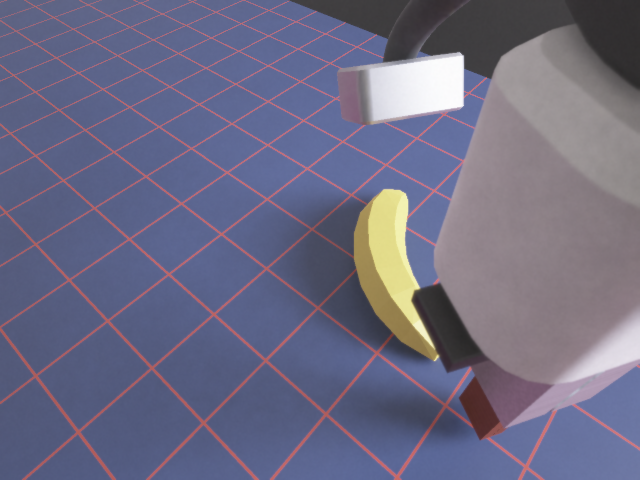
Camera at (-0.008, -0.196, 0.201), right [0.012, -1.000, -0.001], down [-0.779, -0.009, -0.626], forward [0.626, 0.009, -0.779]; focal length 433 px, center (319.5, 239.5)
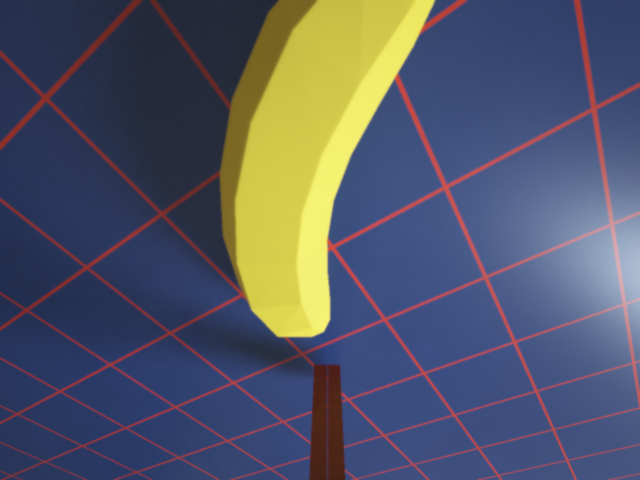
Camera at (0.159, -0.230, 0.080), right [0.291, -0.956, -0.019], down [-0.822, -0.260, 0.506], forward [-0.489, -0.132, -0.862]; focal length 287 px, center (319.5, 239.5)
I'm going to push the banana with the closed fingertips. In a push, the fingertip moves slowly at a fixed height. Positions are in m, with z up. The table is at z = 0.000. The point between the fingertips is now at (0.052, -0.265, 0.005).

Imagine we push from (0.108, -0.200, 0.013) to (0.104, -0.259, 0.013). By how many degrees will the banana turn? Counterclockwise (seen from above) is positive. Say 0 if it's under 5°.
43

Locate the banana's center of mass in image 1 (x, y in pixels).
(389, 258)
